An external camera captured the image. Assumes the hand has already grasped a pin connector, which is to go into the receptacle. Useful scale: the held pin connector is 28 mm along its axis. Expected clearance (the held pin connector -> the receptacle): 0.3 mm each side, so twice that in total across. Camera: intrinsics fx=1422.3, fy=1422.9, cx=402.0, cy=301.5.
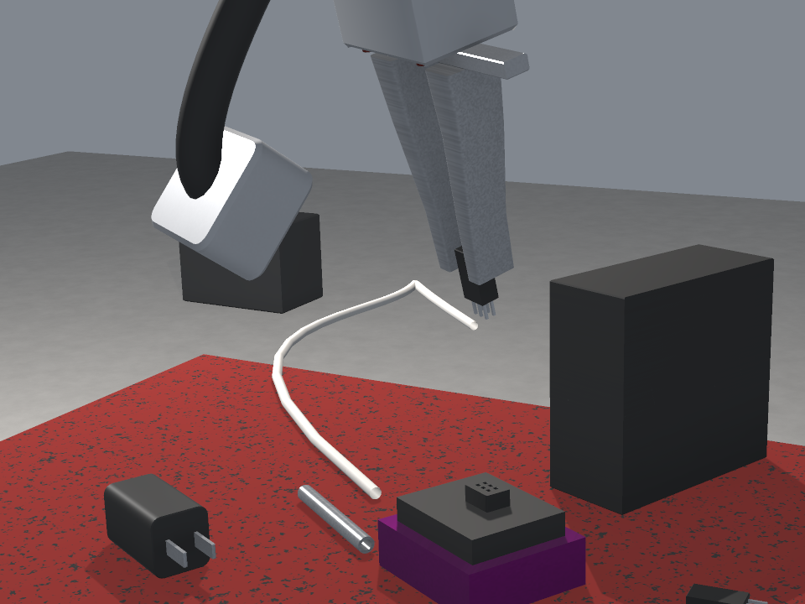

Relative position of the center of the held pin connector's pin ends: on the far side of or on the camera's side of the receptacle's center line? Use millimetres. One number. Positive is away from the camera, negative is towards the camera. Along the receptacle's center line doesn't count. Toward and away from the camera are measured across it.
0.1
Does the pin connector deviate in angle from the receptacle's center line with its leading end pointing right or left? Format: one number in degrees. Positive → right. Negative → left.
10
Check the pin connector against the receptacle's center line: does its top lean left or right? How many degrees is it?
10 degrees left
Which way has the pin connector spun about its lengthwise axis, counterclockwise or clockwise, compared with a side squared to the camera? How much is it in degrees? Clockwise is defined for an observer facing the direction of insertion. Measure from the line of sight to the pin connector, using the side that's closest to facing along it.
32 degrees counterclockwise
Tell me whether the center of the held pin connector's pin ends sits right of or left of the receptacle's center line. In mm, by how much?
0.1 mm right
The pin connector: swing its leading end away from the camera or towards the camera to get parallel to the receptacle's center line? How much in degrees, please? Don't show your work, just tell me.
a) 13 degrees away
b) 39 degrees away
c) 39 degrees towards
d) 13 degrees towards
d
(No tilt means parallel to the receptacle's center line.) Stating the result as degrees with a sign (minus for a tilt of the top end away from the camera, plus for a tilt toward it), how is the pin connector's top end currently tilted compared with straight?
+13°
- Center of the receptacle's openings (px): (487, 486)
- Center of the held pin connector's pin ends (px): (484, 314)
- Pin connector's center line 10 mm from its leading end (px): (480, 291)
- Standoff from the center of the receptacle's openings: 71.0 mm
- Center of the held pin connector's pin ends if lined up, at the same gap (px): (484, 314)
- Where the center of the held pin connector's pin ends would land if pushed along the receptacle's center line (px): (487, 486)
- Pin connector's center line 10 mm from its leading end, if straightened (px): (484, 289)
